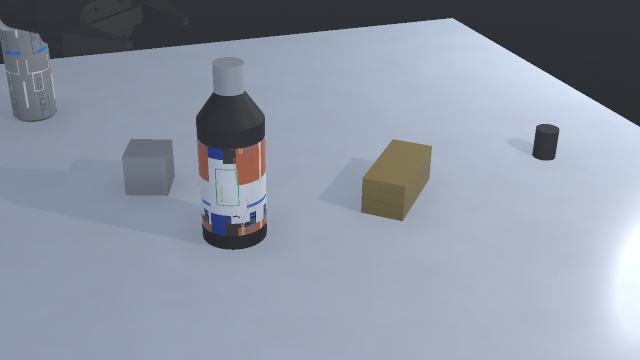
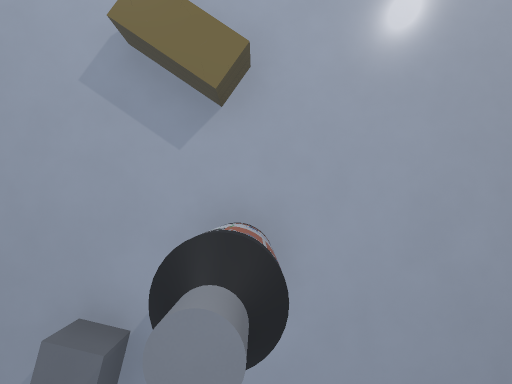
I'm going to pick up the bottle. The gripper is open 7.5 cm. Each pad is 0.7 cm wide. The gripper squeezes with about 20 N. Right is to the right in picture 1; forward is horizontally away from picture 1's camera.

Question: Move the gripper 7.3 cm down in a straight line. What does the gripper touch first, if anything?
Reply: Nothing
